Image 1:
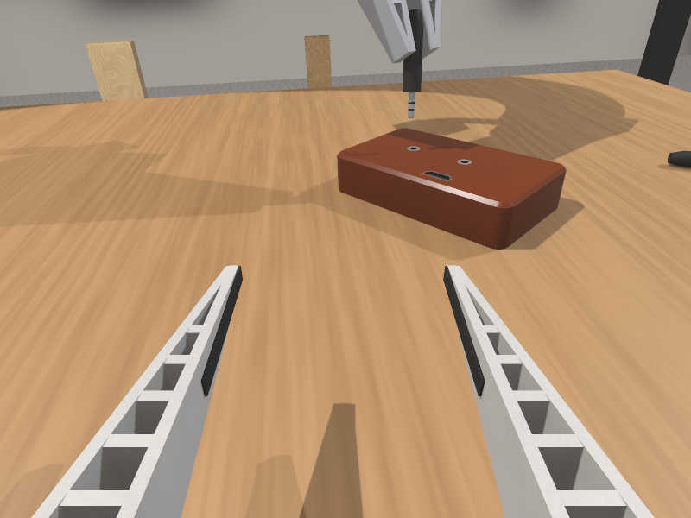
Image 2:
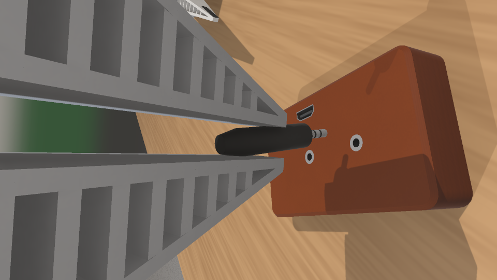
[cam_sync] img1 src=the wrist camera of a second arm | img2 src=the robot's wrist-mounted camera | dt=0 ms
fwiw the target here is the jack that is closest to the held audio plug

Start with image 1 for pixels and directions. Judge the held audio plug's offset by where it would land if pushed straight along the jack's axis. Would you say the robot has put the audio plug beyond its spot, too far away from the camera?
No
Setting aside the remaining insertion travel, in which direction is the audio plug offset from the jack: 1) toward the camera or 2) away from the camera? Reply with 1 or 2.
1
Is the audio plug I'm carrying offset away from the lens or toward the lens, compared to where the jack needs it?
It's offset toward the lens.
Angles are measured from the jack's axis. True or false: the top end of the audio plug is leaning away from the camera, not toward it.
True
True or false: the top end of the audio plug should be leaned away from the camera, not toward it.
False
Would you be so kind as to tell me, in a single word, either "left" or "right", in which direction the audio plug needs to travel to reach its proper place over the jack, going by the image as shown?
right
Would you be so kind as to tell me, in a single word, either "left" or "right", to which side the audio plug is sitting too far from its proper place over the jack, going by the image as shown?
left
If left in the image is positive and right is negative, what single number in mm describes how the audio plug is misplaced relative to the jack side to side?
+2.4 mm
